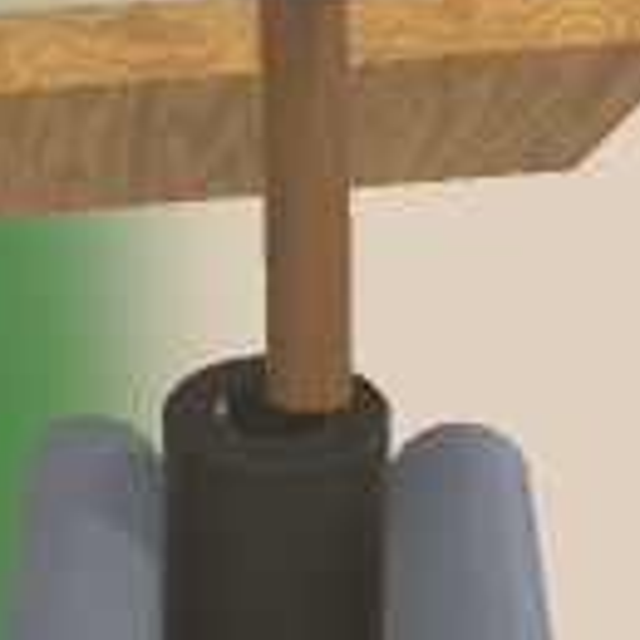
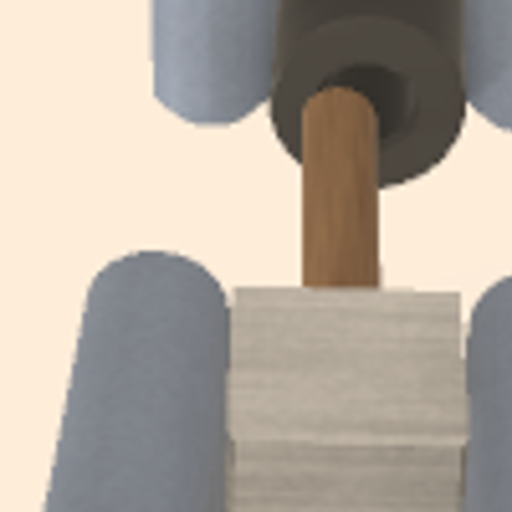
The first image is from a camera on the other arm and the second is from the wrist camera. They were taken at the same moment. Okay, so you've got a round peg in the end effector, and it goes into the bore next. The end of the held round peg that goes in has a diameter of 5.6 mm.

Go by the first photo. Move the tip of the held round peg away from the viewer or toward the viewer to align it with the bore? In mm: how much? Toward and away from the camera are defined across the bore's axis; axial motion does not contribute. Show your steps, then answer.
The first photo: tip at [310, 395], bore at [277, 407]
The second photo: tip at [338, 118], bore at [367, 106]
Let g be the gap along the axis, d the offset away from the first photo's camera, and s the offset to the right in the first photo
s ≈ 2.2 mm
In the first photo it looks 0.8 mm out along the axis: 0.87 g + 0.5 d = 0.8
In the second photo it looks 1.0 mm out along the axis: 0.48 g + 0.88 d + 0.01 s = 1.0
Solving: g = 0.4 mm, d = 0.9 mm
Answer: 0.9 mm toward
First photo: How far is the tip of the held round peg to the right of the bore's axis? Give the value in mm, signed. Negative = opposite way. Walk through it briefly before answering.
Tip at [310, 395], bore at [277, 407]
Gap along the axis ≈ 0.5 mm
Pushed straight in, it lands at [310, 401]
Its miss has a component of 33.0 px to the right
Scale that way ≈ 15.23 px/mm
Offset = 33.0 / 15.23 = 2.2 mm
Answer: +2.2
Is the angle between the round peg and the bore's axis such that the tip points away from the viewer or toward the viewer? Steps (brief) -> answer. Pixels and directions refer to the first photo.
Tip at [310, 395]
20 mm back along its center line: [304, 103]
If it were straight, that would be at [316, 116]
The difference has a component of 14.6 px away from the viewer
At about 6.29 px/mm, that's 14.6 / 6.29 = 2.3 mm
Its back end leans asin(2.3 / 20) = 7° that way, so its tip points toward the viewer
Answer: Toward
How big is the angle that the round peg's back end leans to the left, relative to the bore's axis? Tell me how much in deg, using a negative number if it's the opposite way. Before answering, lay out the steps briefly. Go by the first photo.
Tip at [310, 395]
20 mm back along its center line: [304, 103]
If it were straight, that would be at [316, 116]
The difference has a component of 11.7 px to the left
At about 15.85 px/mm, that's 11.7 / 15.85 = 0.7 mm
Its back end leans asin(0.7 / 20) = 2° that way, so its tip points to the right
Answer: +2
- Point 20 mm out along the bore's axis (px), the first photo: [281, 128]
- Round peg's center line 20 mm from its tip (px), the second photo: [340, 284]
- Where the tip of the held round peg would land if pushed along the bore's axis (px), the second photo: [338, 114]
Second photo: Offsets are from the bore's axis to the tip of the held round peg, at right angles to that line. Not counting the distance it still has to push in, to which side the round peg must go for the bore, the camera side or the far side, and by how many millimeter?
To the camera side, 0.9 mm.
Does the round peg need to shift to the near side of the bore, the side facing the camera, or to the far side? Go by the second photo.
near
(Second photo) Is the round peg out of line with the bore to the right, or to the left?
left
